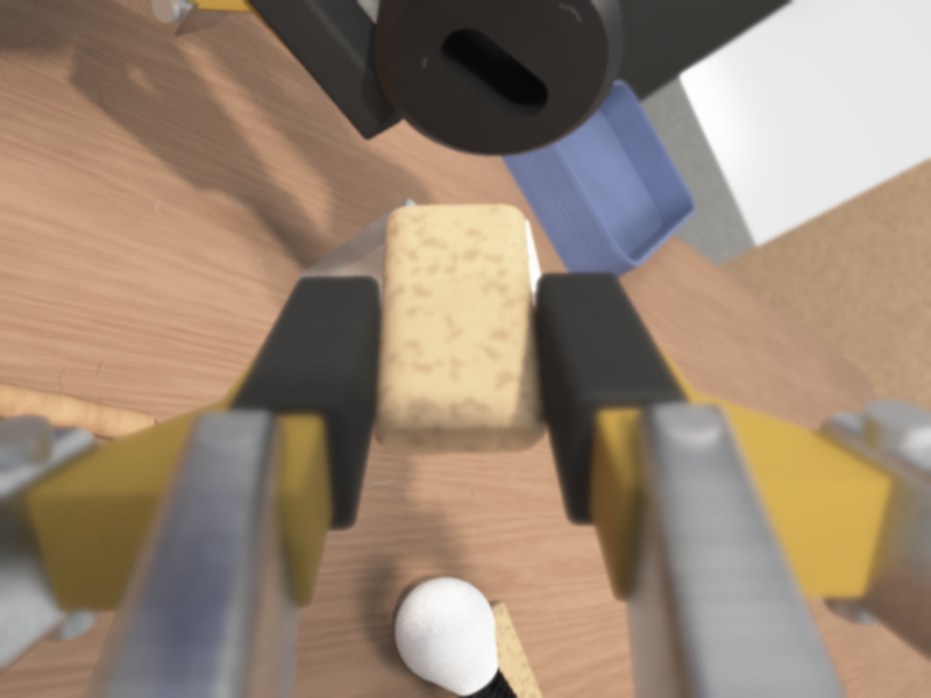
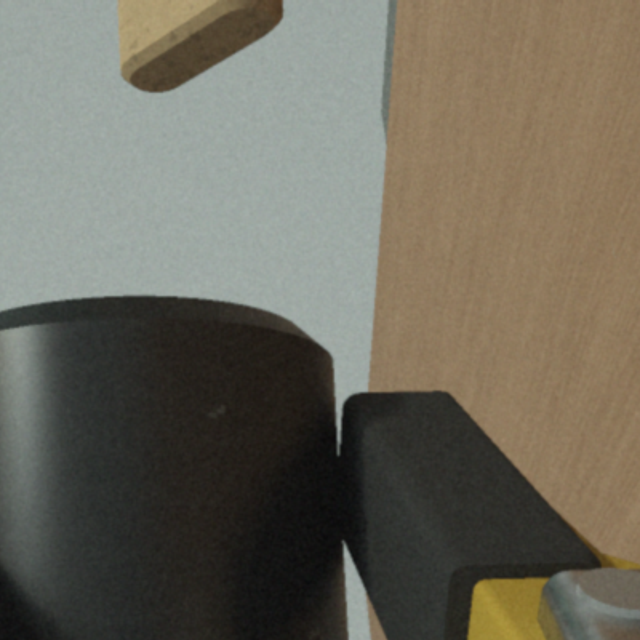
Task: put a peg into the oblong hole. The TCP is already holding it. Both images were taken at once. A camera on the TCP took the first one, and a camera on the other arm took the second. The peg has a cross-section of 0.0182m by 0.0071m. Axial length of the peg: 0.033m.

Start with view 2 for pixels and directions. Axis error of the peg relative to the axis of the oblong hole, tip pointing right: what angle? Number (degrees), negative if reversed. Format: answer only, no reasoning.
1

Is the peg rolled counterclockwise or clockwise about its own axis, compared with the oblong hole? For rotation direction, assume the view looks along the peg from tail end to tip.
Counterclockwise

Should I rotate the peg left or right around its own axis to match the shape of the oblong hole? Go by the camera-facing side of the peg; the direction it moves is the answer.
Left

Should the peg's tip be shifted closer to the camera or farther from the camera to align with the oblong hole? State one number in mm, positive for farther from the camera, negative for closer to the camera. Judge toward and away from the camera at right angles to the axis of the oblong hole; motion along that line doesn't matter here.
1.7
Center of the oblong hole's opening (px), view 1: [495, 75]
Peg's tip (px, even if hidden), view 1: [455, 221]
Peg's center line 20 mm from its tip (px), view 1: [458, 341]
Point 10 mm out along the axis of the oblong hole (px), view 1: [497, 117]
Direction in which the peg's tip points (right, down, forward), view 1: [-0.02, -0.80, 0.60]
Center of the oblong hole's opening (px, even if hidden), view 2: [138, 351]
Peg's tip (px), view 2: [199, 53]
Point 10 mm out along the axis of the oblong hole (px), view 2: [135, 244]
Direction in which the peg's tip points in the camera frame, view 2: [0.04, 0.99, -0.15]
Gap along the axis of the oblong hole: 27.4 mm
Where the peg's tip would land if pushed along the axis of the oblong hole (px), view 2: [210, 343]
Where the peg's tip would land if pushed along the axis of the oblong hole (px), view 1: [457, 95]

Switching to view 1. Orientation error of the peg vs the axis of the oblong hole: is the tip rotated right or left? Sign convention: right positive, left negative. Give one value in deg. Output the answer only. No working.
-1

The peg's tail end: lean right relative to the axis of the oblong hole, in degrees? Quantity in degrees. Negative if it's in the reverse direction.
1
